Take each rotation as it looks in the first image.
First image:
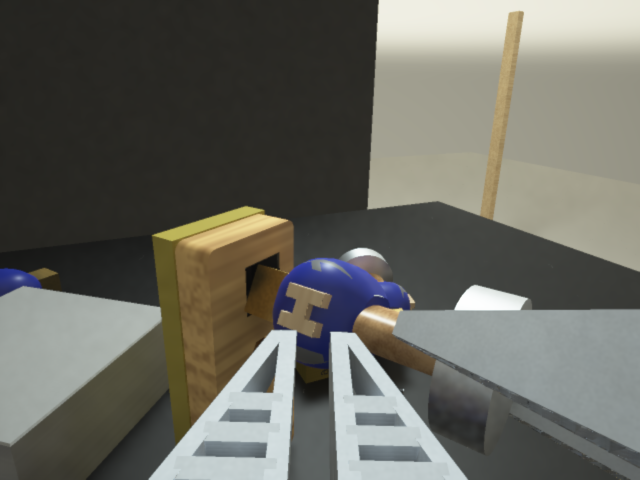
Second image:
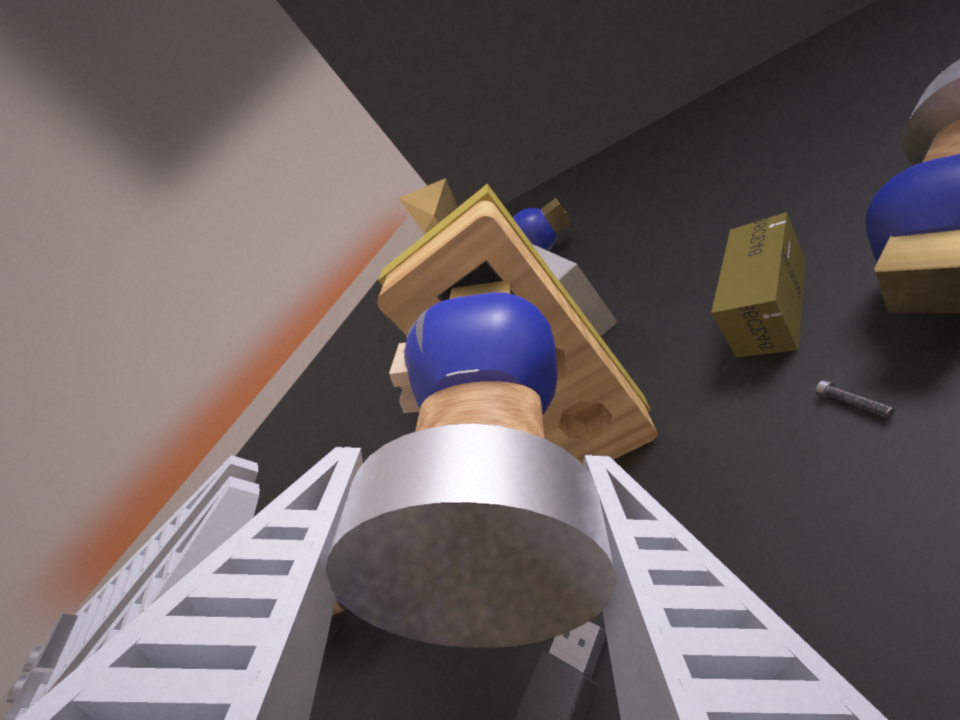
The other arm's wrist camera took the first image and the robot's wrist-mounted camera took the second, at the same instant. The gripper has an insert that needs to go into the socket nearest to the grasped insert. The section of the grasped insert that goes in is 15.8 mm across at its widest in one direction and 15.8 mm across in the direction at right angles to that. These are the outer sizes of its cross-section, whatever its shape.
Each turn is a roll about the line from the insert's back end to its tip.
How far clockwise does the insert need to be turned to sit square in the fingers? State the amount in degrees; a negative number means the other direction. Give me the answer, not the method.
13
